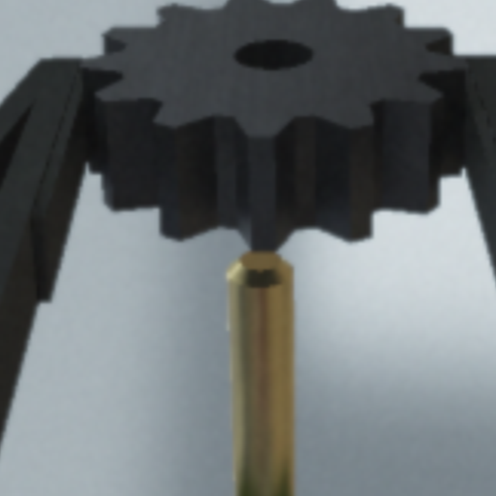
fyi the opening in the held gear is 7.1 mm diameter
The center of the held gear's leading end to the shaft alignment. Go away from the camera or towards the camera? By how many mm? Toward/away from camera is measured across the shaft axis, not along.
away, 7 mm
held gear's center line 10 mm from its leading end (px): (273, 57)
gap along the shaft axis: 14 mm
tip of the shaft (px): (260, 259)
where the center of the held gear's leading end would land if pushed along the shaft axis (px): (277, 295)
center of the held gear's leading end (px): (275, 160)

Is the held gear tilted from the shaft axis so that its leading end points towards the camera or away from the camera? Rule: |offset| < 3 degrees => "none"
none
